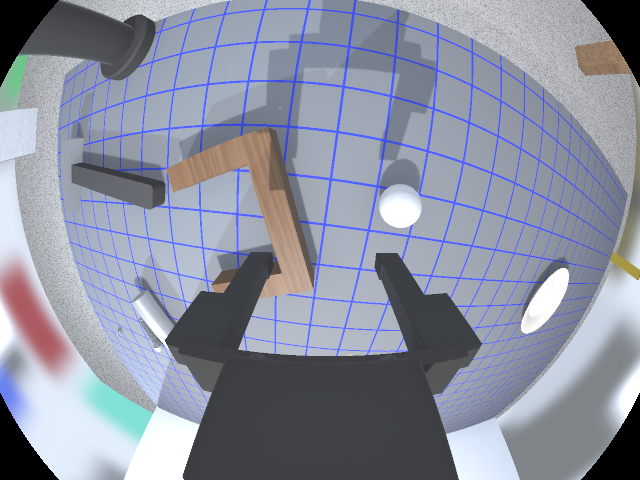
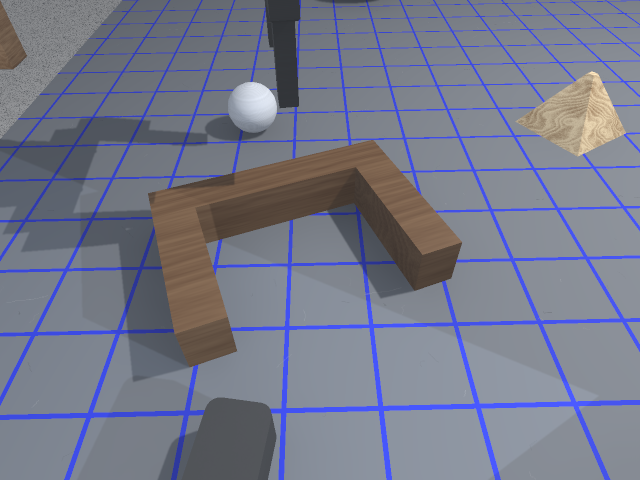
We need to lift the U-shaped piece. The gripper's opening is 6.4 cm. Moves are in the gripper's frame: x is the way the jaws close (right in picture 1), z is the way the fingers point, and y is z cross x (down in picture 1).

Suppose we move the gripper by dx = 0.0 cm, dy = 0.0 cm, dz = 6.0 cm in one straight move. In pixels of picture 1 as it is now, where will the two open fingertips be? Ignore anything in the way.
[287, 228] and [360, 228]

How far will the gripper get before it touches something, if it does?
About 4.9 cm

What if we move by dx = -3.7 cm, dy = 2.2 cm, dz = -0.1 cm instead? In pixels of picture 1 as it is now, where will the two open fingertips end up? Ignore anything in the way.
[227, 286] and [317, 290]

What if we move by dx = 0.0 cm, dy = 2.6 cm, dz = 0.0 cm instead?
[277, 293] and [370, 293]

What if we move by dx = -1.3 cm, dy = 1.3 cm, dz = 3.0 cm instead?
[266, 256] and [348, 257]

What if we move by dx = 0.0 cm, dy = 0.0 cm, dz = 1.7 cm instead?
[278, 248] and [370, 248]

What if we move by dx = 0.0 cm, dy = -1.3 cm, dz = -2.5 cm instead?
[260, 258] and [387, 259]

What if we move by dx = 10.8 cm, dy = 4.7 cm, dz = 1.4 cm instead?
[416, 302] and [475, 296]

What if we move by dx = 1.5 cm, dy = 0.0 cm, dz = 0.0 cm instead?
[296, 260] and [397, 260]
